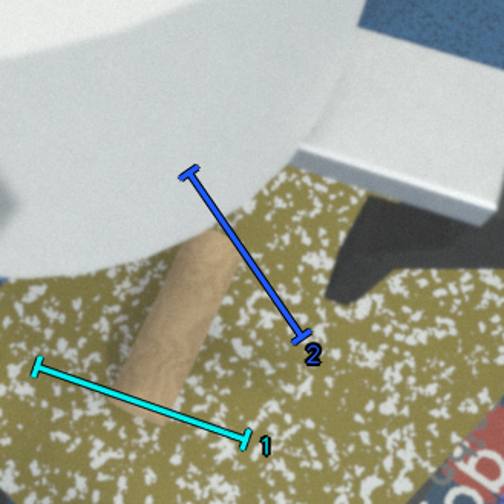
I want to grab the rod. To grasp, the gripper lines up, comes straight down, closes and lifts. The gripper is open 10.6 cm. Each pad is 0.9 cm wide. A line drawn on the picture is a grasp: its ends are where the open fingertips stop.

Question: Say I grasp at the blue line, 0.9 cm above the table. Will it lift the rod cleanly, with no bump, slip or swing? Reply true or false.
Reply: false
